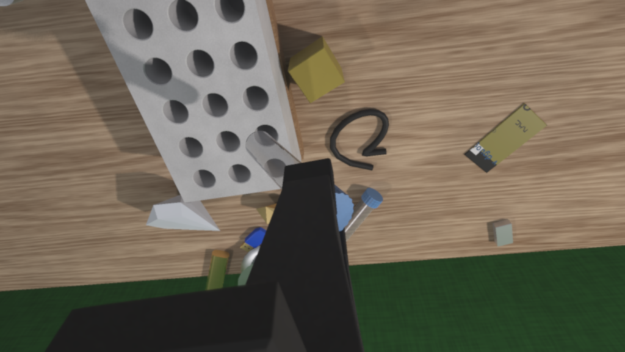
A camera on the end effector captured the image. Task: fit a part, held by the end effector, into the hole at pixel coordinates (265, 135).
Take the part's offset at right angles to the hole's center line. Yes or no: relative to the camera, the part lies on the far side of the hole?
No
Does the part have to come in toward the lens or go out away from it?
out
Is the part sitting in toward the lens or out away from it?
in
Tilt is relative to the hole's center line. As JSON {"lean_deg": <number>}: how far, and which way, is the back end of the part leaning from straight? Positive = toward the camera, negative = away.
{"lean_deg": 14.7}
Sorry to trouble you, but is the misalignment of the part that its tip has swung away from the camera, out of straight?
Yes
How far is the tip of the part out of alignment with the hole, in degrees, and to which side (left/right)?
25.2 degrees, left
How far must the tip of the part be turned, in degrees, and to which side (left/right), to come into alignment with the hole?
25.2 degrees, right
